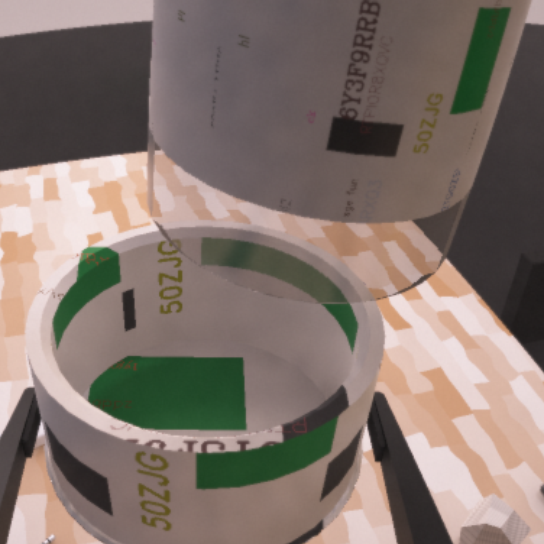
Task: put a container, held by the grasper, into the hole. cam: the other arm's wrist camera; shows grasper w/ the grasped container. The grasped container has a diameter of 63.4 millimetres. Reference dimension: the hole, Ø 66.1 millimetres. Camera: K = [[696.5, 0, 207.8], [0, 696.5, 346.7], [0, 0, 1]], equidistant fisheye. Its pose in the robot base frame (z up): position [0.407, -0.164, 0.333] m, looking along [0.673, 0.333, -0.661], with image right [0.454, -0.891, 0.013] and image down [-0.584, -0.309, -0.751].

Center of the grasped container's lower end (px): (300, 206)
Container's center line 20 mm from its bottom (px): (316, 121)
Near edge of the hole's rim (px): (188, 429)
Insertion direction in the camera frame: [-0.01, 0.75, 0.66]
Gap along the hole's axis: 20.7 mm
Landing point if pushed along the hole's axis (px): (291, 287)
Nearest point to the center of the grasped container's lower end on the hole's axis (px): (206, 229)
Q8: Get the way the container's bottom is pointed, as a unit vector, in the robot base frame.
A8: [0.04, 0.10, -0.99]
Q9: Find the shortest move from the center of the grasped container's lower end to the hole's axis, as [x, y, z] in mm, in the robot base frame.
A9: [-17.5, 12.7, 0.0]
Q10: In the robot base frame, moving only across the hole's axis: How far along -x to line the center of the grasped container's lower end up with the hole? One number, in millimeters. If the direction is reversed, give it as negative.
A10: 17.5
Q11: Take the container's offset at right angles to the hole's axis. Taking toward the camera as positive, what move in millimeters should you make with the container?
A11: 11.4 mm
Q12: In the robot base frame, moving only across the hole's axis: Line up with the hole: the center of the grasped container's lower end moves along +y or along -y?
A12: +y
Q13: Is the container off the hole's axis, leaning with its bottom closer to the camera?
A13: No
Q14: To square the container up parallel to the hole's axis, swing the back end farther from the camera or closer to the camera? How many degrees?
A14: 4 degrees farther
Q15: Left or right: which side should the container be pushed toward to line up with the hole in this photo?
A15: left
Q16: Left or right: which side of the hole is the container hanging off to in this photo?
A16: right
